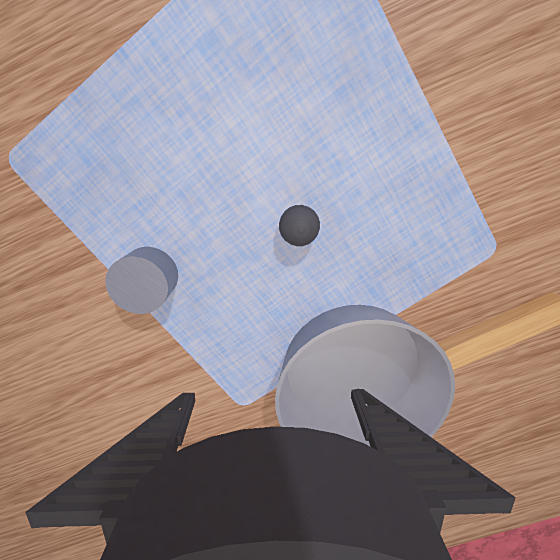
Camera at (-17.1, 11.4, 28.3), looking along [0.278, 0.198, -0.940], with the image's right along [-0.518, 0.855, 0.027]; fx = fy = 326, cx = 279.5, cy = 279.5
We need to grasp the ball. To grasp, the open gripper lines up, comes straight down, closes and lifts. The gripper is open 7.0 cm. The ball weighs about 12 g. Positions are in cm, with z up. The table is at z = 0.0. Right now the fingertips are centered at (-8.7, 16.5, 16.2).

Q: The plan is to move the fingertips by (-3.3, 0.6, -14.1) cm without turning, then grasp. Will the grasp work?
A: No

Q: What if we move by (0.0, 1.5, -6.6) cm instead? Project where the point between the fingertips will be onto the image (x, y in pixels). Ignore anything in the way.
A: (292, 335)

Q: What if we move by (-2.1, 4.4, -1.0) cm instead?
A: (372, 386)
